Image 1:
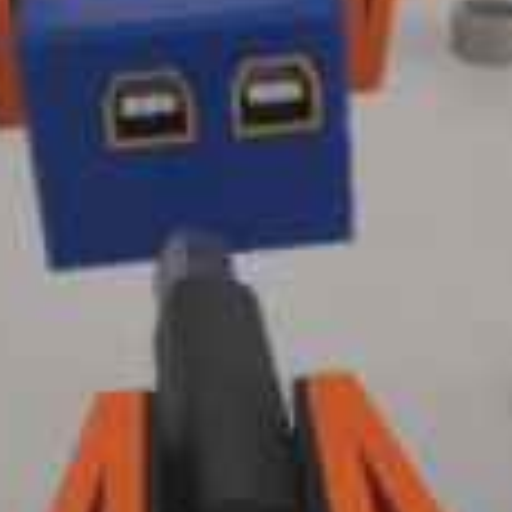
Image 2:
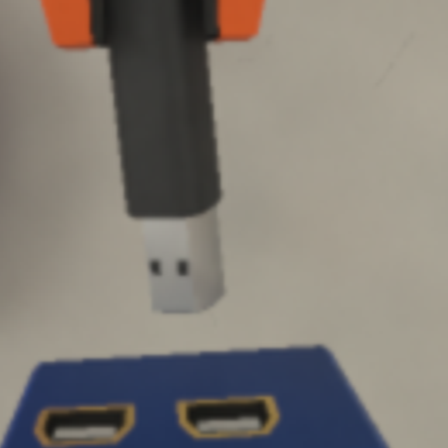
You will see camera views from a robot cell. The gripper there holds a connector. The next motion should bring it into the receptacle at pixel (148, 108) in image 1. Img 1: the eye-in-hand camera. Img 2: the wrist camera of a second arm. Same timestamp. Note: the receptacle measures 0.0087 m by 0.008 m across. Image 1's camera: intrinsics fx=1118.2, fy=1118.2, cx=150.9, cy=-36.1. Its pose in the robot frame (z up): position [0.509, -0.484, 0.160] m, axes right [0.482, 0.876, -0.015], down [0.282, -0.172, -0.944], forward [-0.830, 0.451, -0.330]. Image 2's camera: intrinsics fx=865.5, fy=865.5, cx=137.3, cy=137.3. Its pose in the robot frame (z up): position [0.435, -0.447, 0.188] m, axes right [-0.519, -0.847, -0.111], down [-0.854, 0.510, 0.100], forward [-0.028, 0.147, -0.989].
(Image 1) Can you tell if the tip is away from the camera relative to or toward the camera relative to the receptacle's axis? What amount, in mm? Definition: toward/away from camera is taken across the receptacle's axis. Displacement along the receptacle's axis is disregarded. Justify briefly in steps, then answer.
Image 1: tip at [194, 257], receptacle at [148, 108]
Image 2: tip at [185, 303], receptacle at [228, 417]
Let g be the gap along the axis, d the offset away from image 1's camera, and s the offset to the right in image 1
s ≈ 4.0 mm
In image 1 it looks 17.7 mm out along the axis: 0.46 g + 0.89 d - 0.03 s = 17.7
In image 2 it looks 13.4 mm out along the axis: 0.92 g + 0.38 d - 0.01 s = 13.4
Solving: g = 8.1 mm, d = 15.9 mm
Answer: Away, 15.9 mm
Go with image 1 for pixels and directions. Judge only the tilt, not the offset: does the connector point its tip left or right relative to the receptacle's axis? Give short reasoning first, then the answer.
Tip at [194, 257]
30 mm back along its center line: [225, 436]
If it were straight, that would be at [214, 449]
The difference has a component of 12.0 px right
At about 10.85 px/mm, that's 12.0 / 10.85 = 1.1 mm
Its back end leans asin(1.1 / 30) = 2° that way, so its tip points left
Answer: Left
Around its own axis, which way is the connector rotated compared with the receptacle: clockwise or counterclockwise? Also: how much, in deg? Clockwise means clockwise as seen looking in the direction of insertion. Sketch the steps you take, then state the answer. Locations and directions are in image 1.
Across its tip, its midline runs from [162, 249] to [226, 265]
Matched to the receptacle, that would run from [160, 261] to [228, 253]
So it's rolled about 23° clockwise
Answer: Clockwise, 23°
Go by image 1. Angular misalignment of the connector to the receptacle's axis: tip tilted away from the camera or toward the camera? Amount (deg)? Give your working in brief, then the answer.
If it were straight, the connector would be seen about 35° from end-on
It's seen about 32° from end-on
Its back end leans 35 - 32 = 3° toward the camera, so its tip points away from the camera
Answer: Away, 3°
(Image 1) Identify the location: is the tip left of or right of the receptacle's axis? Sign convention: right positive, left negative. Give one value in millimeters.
4.0
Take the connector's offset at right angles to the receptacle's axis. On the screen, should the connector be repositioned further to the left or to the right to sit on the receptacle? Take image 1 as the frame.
It should be repositioned further to the left.
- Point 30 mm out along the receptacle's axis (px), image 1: [156, 256]
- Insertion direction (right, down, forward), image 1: [-0.03, -0.35, 0.94]
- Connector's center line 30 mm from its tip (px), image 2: [159, 60]
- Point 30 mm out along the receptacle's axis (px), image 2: [210, 132]
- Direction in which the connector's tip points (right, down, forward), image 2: [0.11, 0.99, 0.12]
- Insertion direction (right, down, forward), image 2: [0.07, 0.99, 0.08]
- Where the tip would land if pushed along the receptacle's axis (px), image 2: [189, 366]
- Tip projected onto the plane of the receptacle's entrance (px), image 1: [190, 219]
